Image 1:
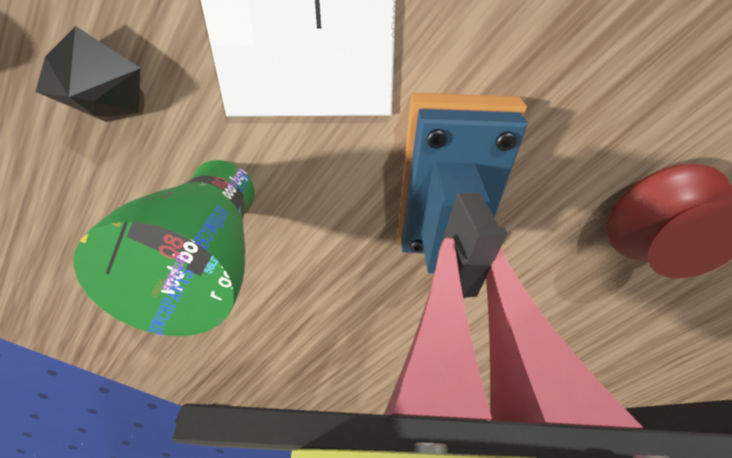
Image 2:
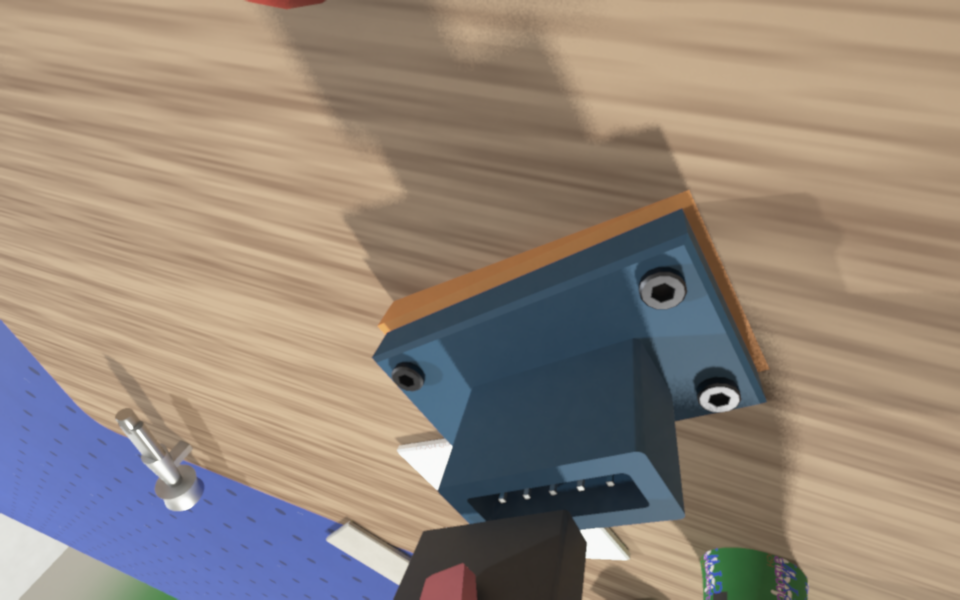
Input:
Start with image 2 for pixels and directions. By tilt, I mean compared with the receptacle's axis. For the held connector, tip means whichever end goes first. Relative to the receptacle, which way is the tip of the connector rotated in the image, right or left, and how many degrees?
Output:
Right, 3.0 degrees
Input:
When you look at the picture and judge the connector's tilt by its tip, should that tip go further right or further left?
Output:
The tip should go further left.
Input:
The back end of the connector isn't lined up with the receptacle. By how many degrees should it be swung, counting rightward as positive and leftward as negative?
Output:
+3.0°
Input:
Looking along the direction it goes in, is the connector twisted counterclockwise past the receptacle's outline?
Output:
No.
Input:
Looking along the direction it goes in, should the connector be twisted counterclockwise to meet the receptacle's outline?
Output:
Yes.
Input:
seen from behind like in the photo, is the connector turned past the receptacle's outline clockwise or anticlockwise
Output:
clockwise
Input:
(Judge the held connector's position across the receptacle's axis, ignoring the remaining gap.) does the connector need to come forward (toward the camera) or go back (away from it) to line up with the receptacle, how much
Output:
forward, 6.8 mm
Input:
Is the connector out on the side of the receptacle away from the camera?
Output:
Yes
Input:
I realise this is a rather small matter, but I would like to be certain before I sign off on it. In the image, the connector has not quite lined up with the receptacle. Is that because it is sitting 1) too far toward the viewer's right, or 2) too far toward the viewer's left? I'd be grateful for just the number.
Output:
2
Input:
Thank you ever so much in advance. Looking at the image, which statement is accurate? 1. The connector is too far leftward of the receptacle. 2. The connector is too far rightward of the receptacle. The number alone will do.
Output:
1
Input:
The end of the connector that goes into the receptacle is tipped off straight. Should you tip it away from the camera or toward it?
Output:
toward
